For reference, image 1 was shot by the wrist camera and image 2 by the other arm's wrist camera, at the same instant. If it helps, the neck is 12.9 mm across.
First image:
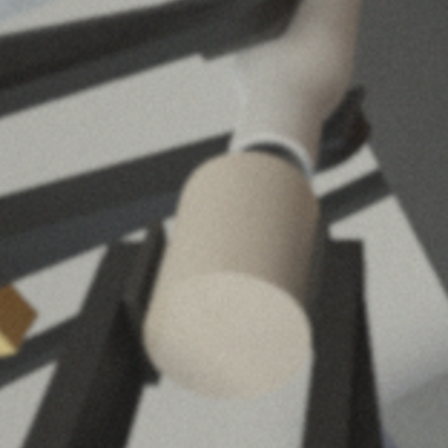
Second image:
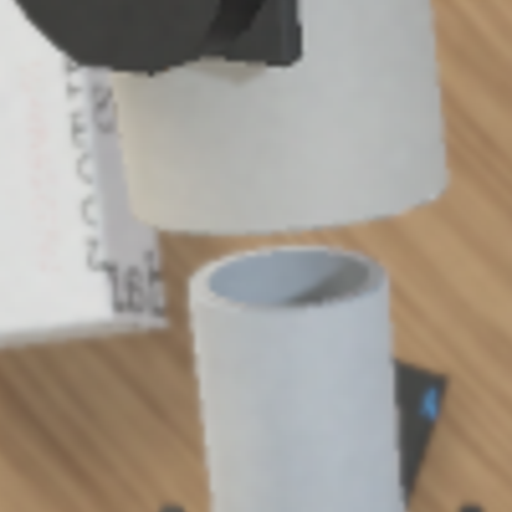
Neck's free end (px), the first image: x=269, y=171
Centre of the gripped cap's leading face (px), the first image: x=250, y=210
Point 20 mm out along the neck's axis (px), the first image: x=251, y=259
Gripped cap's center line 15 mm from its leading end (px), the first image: x=240, y=271
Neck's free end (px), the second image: x=288, y=276
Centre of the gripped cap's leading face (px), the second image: x=292, y=199
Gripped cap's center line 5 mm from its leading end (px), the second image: x=282, y=120
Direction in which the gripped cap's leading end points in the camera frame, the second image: [0.05, 0.93, 0.35]
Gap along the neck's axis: 6.3 mm
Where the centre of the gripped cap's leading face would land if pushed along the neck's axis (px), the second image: x=300, y=292
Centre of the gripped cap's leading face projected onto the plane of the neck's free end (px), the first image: x=256, y=184
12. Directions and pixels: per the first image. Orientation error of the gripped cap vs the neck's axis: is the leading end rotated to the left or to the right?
Left
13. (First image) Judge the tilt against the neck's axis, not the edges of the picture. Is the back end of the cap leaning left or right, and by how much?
Right, 2°
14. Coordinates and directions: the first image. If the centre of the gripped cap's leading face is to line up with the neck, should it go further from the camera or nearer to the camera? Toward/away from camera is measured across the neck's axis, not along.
Nearer
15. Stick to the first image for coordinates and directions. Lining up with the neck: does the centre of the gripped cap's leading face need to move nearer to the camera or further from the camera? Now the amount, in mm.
Nearer, 2.9 mm
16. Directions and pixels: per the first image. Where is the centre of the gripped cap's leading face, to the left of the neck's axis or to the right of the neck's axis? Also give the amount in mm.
Left, 1.5 mm
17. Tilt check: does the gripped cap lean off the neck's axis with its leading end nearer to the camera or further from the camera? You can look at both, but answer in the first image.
Further
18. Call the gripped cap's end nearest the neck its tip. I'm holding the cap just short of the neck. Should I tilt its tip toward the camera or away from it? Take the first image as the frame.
Toward the camera.
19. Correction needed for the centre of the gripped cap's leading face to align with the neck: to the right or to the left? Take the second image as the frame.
Left
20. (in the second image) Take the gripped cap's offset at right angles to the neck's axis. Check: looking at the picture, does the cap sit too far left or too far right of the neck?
Too far right
